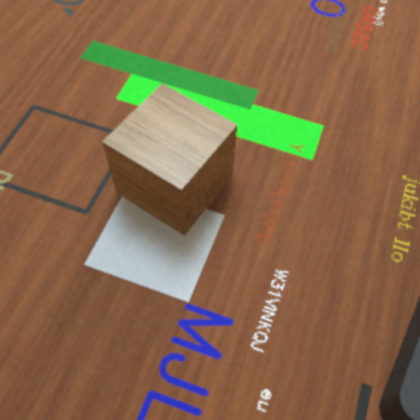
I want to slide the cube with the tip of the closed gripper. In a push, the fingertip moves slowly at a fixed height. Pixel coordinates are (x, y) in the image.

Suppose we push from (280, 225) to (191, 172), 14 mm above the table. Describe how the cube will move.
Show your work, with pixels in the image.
In the image, it goes mostly left.
The center of mass is at (173, 160).
The push's line passes through the center of mass.
Pushing left, through the center of mass, slides it with almost no turn.
Answer: It slides along with almost no turn.
